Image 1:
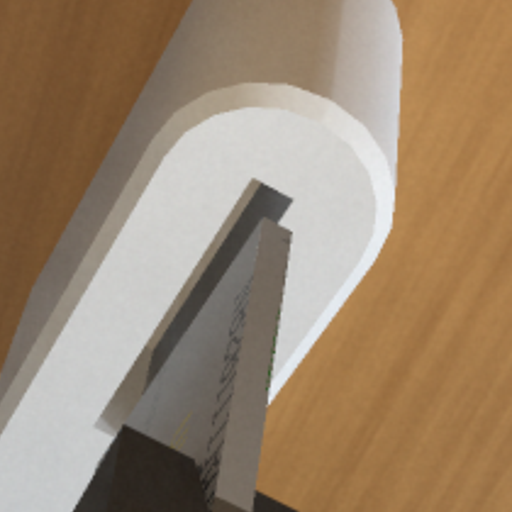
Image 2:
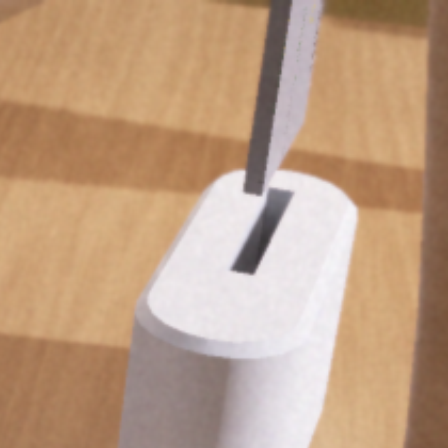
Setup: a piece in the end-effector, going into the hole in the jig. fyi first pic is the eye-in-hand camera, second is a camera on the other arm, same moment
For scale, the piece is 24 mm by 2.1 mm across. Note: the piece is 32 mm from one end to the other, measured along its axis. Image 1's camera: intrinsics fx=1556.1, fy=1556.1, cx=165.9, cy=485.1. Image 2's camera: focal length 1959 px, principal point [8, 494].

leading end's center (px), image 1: [188, 354]
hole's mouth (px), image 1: [186, 320]
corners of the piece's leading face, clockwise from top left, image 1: [263, 214], [292, 230], [122, 475], [97, 462]
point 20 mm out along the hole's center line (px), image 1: [146, 501]
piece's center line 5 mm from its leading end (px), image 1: [178, 398]
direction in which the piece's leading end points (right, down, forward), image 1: [0.14, -0.64, 0.76]
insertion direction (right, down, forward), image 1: [0.14, -0.64, 0.76]
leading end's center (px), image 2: [274, 157]
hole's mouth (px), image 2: [261, 228]
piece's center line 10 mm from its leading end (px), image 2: [288, 67]
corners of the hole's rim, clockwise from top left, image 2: [268, 186], [295, 191], [253, 275], [223, 269]
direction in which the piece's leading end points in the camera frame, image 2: [-0.08, 0.85, 0.52]
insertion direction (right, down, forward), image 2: [-0.08, 0.85, 0.52]
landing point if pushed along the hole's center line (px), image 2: [264, 220]
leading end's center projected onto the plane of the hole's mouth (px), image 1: [201, 294]
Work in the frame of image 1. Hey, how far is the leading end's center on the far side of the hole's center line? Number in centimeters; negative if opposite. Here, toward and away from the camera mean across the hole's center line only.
-0.2
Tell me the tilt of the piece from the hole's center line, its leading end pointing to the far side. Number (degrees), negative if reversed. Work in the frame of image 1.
0.0
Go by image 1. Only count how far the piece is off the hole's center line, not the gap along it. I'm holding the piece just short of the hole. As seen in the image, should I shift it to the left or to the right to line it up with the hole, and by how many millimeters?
To the left, 1 mm
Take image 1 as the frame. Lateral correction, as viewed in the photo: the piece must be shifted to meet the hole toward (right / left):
Left
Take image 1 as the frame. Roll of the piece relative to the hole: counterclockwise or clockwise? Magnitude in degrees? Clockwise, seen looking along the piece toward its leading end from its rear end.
0.5° clockwise
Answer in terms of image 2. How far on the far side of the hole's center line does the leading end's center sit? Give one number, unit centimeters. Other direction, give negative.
0.3
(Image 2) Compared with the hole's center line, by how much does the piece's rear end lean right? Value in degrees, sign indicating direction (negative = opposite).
0.0
